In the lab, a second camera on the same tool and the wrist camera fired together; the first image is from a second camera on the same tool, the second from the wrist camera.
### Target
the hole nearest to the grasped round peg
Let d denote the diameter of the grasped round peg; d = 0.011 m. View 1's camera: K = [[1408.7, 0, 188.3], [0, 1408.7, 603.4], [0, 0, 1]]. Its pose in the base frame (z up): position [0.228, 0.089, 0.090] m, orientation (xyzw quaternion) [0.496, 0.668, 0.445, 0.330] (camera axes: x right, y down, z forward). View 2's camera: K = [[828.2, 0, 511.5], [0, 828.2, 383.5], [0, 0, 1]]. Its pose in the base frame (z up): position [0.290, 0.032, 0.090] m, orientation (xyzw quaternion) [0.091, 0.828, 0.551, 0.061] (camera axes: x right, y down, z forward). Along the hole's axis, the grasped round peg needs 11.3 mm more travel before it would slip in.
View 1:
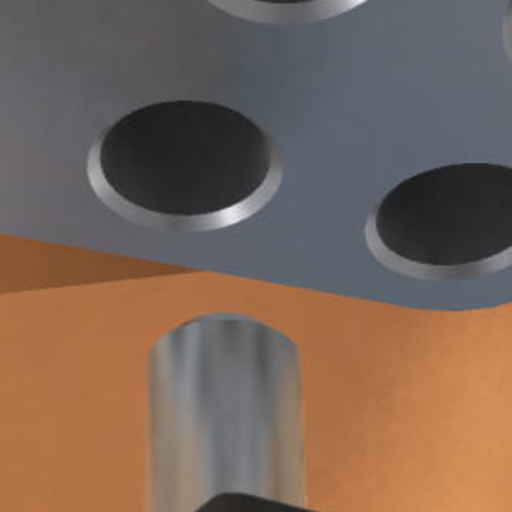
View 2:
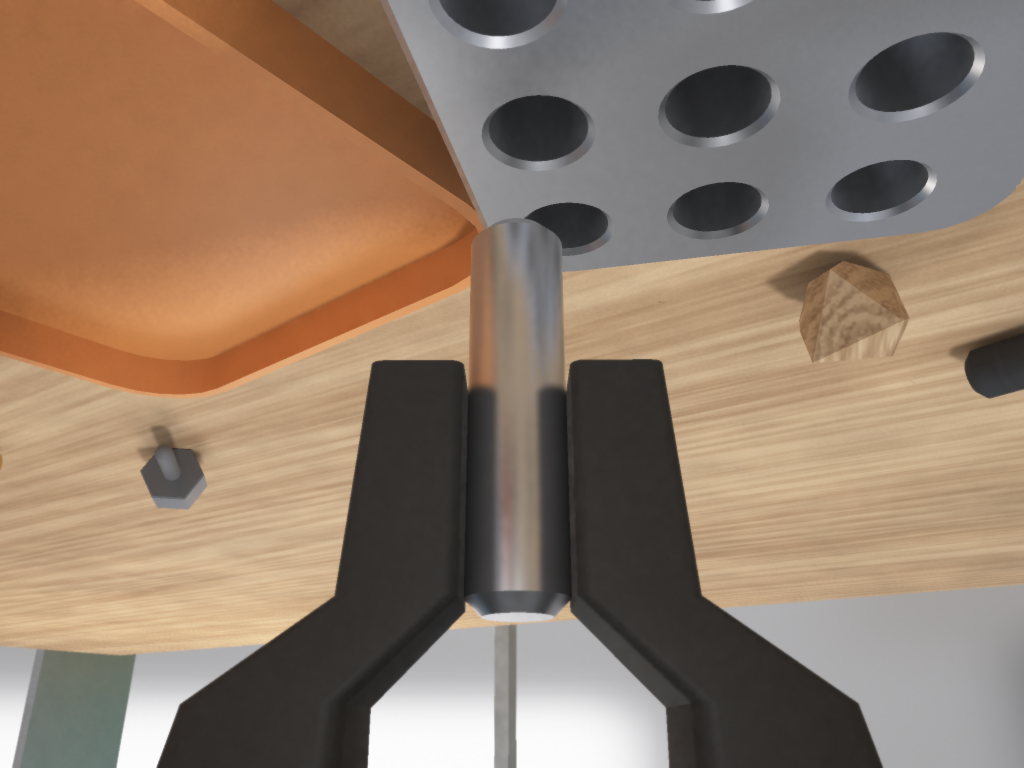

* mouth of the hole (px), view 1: (185, 170)
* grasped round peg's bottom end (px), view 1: (223, 342)
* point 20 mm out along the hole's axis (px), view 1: (185, 416)
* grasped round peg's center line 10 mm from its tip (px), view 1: (224, 467)
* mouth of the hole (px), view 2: (538, 135)
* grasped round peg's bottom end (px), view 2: (516, 235)
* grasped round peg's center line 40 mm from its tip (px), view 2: (517, 566)
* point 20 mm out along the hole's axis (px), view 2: (540, 278)
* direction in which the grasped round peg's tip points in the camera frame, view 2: [0.00, -0.92, 0.39]
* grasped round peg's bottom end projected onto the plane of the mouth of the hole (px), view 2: (516, 159)
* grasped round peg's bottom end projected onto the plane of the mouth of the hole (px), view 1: (221, 212)

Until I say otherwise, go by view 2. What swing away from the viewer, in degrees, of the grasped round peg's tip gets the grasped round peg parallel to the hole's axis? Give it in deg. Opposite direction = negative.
-0.1

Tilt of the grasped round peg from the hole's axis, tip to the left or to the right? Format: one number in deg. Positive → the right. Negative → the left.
-0.1

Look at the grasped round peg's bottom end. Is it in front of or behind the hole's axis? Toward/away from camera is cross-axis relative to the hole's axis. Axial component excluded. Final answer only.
behind
